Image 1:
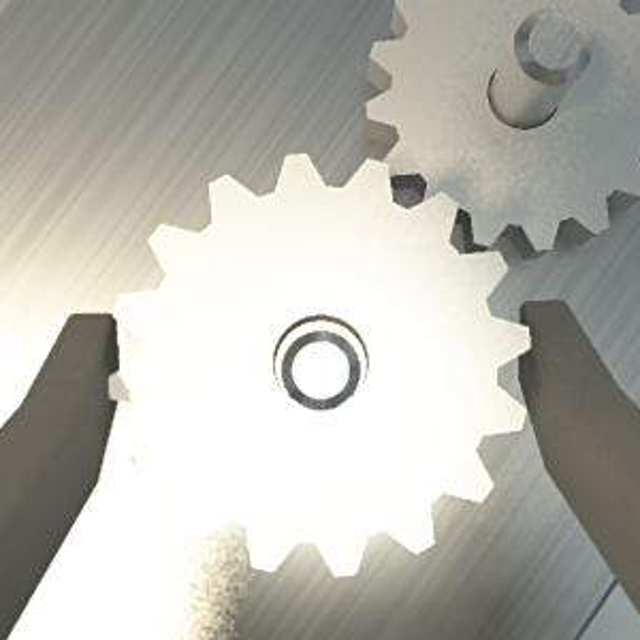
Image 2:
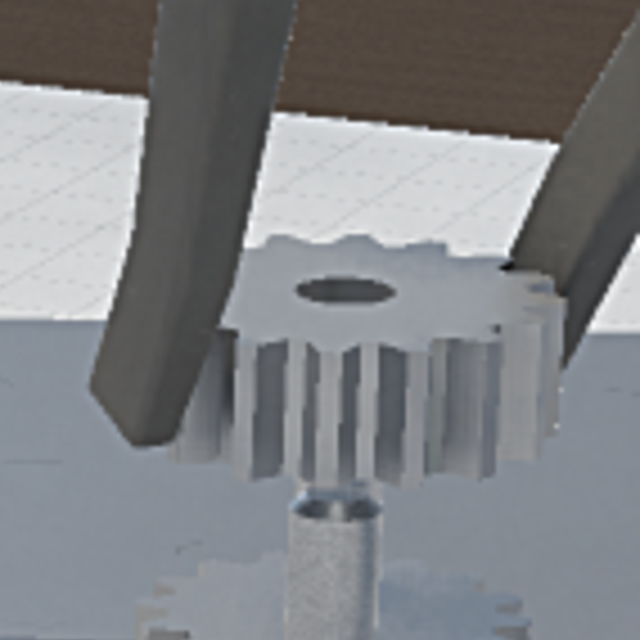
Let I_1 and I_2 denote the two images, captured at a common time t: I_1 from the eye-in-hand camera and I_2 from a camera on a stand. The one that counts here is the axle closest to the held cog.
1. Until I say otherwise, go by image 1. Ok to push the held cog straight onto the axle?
Yes. It's lined up and straight, so guide it straight on.

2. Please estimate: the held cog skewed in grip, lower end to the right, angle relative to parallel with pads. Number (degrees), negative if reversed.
0
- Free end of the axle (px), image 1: (320, 370)
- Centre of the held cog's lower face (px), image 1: (320, 366)
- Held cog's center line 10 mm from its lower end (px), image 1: (320, 363)
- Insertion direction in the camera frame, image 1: [-0.04, 0.09, 0.99]
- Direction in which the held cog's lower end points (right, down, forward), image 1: [-0.04, 0.09, 1.00]
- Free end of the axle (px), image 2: (336, 493)
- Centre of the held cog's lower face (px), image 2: (338, 424)
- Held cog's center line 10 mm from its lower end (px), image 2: (343, 330)
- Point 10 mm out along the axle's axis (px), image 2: (340, 400)
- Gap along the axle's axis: 7.4 mm
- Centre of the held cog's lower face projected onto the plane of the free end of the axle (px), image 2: (335, 492)
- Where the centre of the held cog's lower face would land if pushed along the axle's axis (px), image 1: (320, 368)
